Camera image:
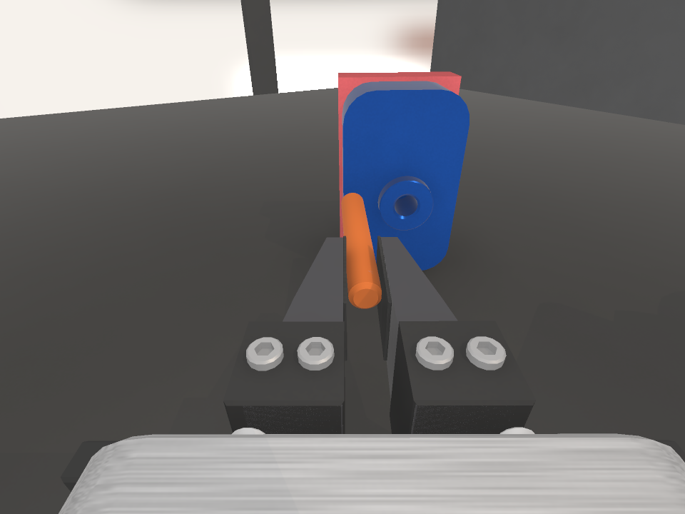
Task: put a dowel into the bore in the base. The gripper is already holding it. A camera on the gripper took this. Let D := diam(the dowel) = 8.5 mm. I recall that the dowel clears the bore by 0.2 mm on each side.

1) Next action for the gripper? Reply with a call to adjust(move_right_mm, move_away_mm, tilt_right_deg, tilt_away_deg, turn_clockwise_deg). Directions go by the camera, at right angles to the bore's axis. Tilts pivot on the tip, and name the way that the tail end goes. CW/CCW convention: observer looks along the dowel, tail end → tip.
adjust(19.7, 7.6, -1, 0, 0)
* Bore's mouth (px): [406, 206]
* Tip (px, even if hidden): [352, 202]
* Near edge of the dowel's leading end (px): [350, 194]
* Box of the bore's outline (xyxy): [394, 196, 418, 217]
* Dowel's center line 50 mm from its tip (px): [363, 278]
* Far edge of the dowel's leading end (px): [354, 209]

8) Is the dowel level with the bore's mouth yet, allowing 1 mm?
Yes
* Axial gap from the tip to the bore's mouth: 0.2 mm
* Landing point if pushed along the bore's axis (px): [352, 201]
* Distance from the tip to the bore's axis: 21.2 mm
